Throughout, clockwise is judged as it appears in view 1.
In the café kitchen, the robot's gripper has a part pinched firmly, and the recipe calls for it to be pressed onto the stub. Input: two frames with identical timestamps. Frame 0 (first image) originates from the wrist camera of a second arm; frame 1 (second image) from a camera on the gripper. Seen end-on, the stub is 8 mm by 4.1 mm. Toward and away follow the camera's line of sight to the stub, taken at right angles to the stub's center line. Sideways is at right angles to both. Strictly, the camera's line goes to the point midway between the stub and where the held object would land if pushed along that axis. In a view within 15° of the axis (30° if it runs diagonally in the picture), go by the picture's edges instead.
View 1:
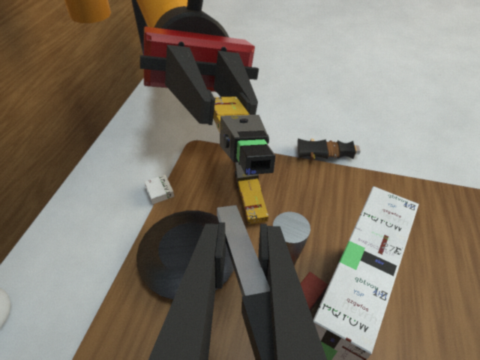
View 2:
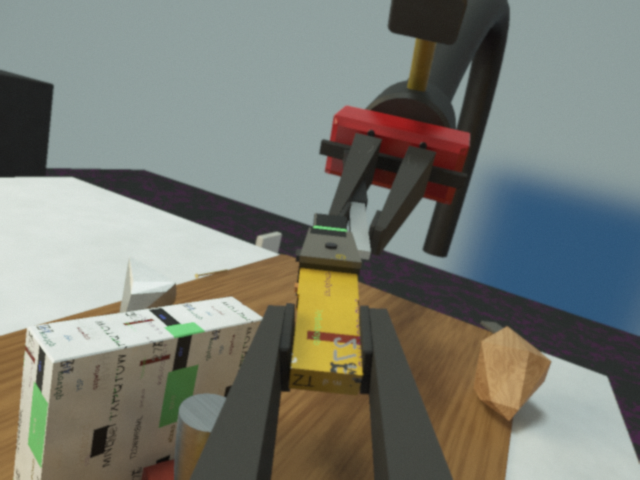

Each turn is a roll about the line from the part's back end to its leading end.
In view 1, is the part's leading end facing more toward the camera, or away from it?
Toward
